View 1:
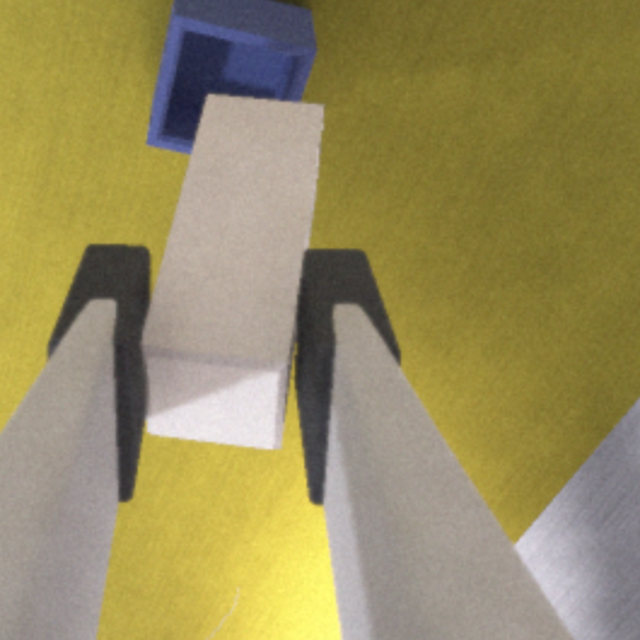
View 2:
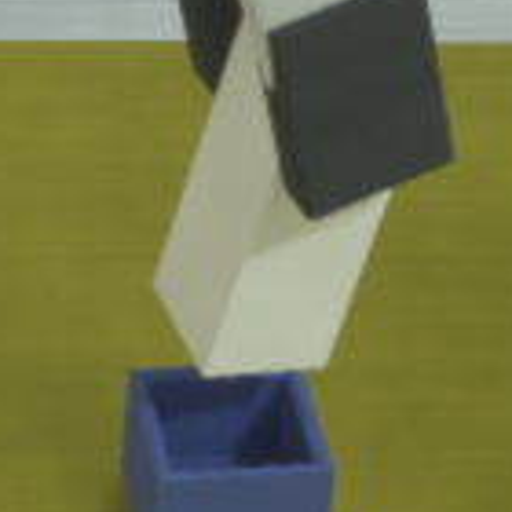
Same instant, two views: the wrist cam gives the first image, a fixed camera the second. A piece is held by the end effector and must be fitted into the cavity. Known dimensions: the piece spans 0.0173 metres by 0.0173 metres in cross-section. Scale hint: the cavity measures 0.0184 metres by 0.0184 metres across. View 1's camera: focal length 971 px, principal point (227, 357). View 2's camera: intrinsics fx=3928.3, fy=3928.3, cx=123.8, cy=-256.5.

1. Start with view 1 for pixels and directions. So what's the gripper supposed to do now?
Tilt the piece's tail end 8.2° to the right and 8.4° toward the viewer, pivoting on its tip. Turn it 12.9° clockwise, as seen from its tail end. Move the piece 6 mm to the left and 3 mm toward the viewer. Then guide it straight in.
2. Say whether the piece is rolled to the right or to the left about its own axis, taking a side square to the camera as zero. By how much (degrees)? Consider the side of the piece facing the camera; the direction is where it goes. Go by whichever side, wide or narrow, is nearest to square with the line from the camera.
7.0° left
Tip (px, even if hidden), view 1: (264, 143)
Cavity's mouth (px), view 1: (228, 99)
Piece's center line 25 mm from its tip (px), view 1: (242, 254)
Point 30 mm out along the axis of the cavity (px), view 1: (227, 199)
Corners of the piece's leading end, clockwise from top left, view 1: (214, 96), (318, 106), (310, 187), (215, 177)
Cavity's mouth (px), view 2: (230, 419)
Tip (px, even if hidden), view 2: (236, 330)
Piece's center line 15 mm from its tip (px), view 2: (267, 241)
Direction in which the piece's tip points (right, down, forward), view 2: [-0.25, 0.82, 0.52]
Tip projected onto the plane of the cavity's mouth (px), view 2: (231, 389)
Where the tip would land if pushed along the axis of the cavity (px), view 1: (263, 114)
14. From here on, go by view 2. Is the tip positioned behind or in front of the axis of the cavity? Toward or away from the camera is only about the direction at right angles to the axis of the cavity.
Behind
